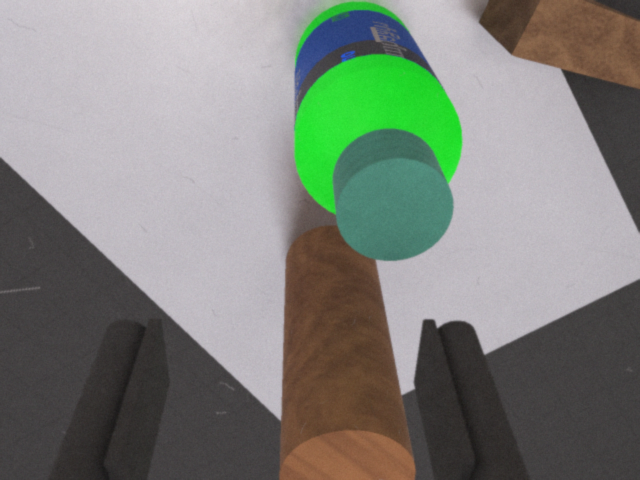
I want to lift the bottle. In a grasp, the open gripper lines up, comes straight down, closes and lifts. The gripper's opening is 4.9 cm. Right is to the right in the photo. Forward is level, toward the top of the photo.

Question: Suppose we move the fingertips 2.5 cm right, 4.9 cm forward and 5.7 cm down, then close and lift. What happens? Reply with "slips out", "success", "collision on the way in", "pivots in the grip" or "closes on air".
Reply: closes on air

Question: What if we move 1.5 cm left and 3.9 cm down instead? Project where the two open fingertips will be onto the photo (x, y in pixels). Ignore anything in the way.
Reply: [134, 244] and [333, 245]

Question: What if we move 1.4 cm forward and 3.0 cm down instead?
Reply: [181, 209] and [400, 211]

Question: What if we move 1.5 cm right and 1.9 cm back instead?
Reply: [250, 416] and [481, 415]

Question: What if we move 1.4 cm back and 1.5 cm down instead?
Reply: [184, 351] and [400, 351]

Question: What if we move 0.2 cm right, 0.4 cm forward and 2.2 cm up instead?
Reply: [150, 425] and [453, 424]

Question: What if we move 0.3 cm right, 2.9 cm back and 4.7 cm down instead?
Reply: [220, 312] and [393, 313]

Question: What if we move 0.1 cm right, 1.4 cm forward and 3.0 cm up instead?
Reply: [124, 419] and [466, 417]

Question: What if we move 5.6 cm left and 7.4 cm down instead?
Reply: [18, 181] and [188, 182]
